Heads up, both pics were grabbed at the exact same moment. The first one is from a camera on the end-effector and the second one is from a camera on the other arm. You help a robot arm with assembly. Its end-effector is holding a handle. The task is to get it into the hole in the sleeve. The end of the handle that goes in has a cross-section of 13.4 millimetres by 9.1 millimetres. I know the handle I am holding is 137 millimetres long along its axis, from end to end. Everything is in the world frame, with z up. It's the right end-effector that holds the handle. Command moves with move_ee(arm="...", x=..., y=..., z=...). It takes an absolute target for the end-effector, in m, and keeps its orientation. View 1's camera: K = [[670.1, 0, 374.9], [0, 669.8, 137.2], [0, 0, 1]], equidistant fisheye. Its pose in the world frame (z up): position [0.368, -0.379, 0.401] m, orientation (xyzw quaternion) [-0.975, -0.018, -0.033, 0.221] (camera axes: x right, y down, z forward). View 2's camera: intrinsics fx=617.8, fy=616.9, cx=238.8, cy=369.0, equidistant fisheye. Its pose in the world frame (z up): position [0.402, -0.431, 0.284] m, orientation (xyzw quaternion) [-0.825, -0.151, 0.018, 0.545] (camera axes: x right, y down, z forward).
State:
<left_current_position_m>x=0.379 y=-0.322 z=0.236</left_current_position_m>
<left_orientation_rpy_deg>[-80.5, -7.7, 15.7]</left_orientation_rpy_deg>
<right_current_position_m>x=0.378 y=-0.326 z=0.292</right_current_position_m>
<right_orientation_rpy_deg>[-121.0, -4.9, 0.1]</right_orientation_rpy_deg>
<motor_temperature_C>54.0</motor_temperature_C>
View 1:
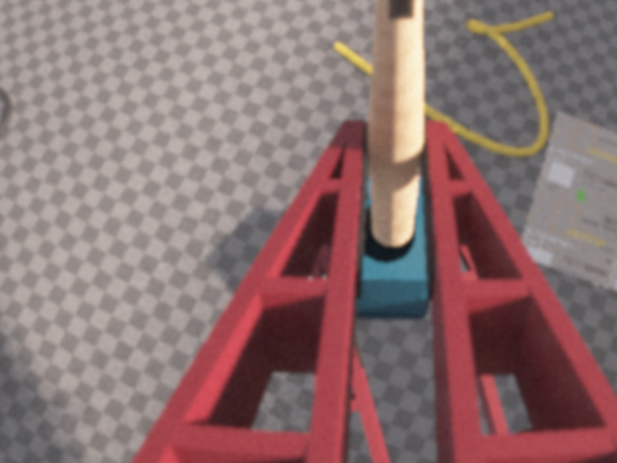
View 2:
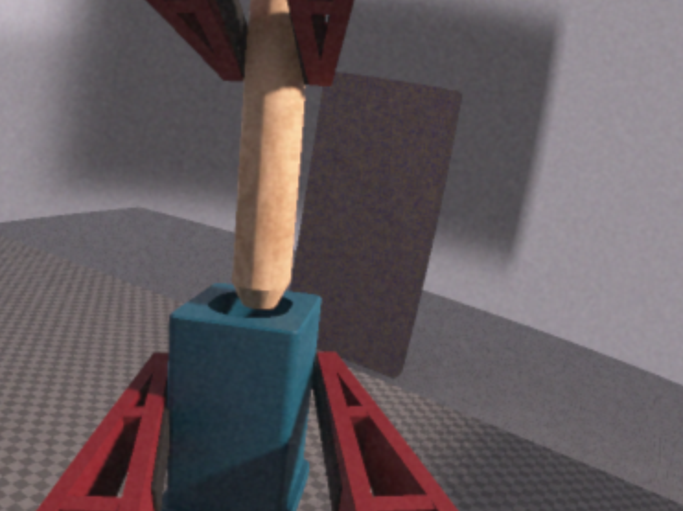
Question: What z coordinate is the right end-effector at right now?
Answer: 0.292 m
